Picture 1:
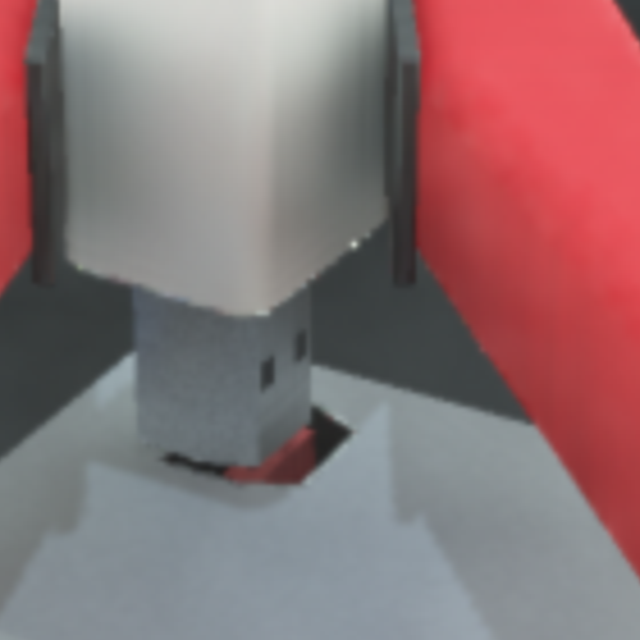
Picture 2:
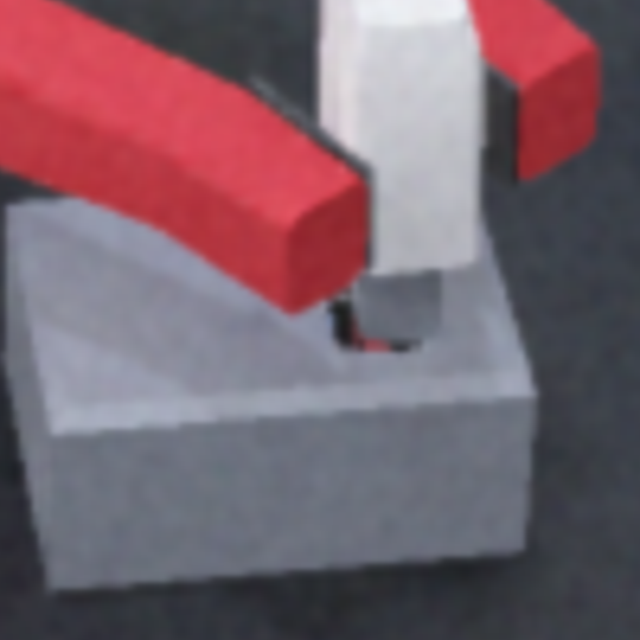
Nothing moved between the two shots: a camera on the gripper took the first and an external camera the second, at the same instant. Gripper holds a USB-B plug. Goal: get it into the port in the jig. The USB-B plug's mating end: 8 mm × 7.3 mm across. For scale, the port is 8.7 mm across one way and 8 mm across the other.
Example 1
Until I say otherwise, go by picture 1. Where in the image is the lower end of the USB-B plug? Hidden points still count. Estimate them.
(229, 429)
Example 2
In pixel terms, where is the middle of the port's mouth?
(267, 440)
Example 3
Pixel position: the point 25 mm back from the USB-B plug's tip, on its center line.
(226, 24)
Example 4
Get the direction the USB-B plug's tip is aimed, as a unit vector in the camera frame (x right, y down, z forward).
[0.00, 0.92, 0.39]
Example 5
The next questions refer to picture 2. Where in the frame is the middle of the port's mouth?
(372, 322)
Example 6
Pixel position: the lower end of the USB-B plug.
(394, 315)
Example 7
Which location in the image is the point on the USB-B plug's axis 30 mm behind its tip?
(401, 77)
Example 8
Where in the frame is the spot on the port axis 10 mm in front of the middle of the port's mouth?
(376, 242)
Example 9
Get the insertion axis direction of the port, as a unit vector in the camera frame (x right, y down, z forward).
[-0.01, 0.85, 0.53]
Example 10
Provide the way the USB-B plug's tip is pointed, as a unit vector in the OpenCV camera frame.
[0.02, 0.83, 0.56]
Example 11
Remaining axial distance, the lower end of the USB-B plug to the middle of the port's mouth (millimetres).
0.3 mm
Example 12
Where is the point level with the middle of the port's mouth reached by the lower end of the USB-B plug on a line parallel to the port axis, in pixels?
(394, 317)
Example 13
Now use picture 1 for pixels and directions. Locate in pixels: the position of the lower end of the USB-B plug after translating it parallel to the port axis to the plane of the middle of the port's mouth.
(230, 434)
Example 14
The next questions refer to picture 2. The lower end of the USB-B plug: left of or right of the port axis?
right
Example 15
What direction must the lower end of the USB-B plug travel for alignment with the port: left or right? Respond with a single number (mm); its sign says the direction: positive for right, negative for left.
-2.1
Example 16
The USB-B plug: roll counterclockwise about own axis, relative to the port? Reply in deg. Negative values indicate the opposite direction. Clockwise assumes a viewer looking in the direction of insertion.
-0.4
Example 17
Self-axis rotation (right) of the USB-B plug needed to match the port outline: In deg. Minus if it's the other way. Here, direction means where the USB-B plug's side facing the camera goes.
0.4
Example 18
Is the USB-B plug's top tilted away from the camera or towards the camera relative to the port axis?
towards
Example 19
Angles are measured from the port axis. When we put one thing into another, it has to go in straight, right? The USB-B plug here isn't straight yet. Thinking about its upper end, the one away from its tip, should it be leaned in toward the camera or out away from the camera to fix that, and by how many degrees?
Out away from the camera, 2.2 degrees.
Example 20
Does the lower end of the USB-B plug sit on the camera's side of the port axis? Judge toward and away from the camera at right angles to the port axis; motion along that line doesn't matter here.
no
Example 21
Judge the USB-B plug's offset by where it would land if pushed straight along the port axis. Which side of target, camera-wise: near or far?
Far.
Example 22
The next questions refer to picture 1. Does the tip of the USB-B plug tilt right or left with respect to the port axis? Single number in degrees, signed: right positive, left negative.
-2.5
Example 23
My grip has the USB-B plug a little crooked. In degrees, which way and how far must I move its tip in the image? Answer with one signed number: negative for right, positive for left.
-2.5°
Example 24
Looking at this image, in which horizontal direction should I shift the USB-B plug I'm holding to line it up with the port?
To the right.
